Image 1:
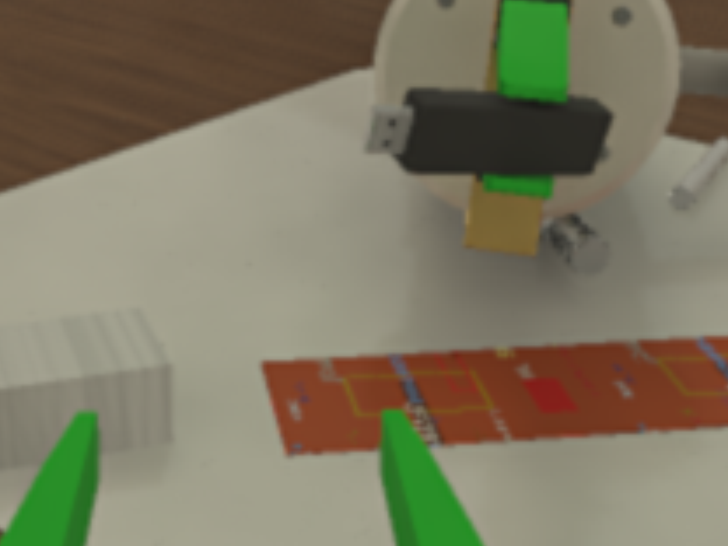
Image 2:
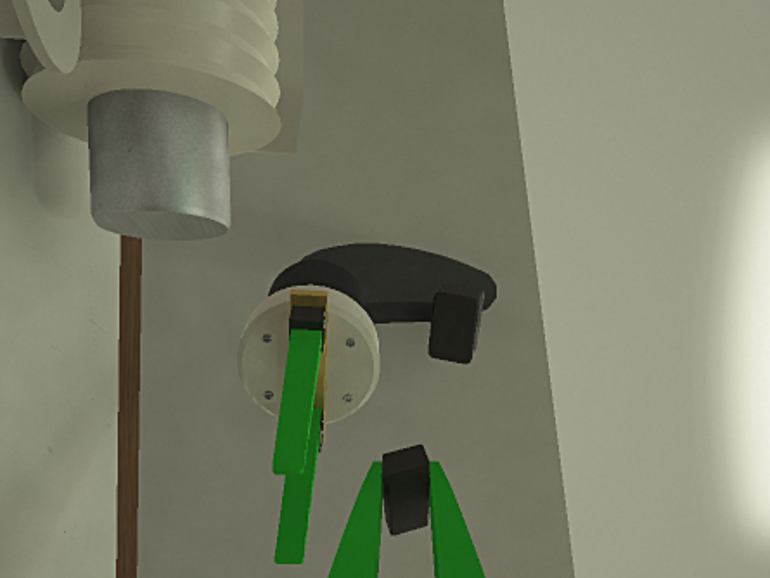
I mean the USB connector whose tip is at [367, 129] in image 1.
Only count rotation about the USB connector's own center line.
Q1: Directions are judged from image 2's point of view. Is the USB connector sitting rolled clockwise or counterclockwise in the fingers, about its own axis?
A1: Counterclockwise
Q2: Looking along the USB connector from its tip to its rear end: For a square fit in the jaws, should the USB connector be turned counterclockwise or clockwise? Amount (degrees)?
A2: 17 degrees counterclockwise
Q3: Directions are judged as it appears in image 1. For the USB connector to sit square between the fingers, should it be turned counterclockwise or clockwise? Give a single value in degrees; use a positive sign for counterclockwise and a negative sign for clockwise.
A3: 17
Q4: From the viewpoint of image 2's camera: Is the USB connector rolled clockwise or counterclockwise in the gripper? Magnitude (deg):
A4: 17 degrees counterclockwise
